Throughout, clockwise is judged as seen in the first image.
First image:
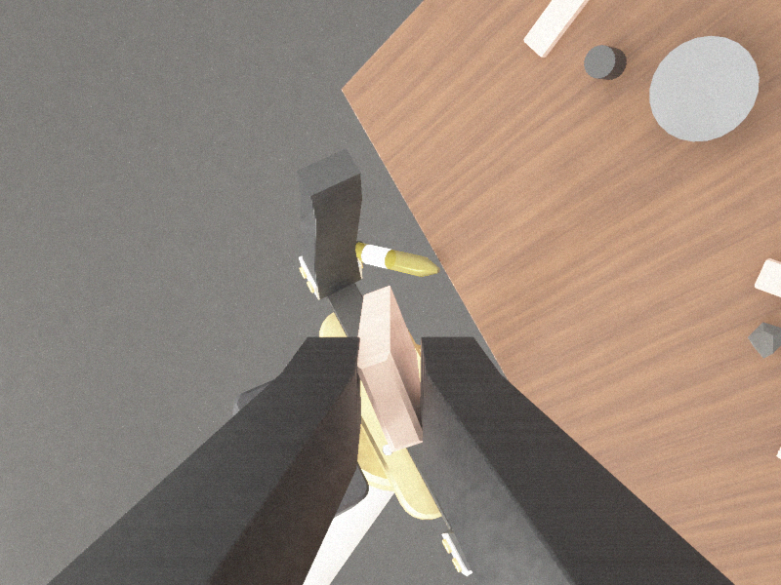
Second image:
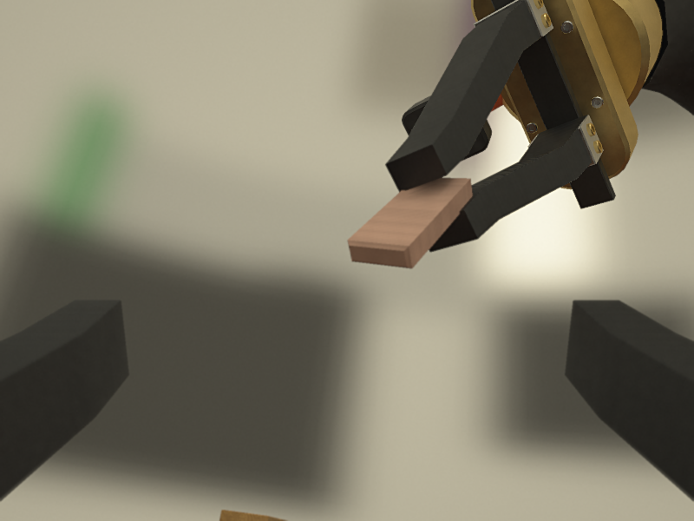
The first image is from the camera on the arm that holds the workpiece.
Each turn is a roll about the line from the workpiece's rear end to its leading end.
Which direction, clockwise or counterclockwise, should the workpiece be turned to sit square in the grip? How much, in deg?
Clockwise, 21°
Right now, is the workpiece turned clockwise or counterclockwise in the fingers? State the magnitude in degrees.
Counterclockwise, 21°
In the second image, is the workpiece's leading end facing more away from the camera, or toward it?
Toward
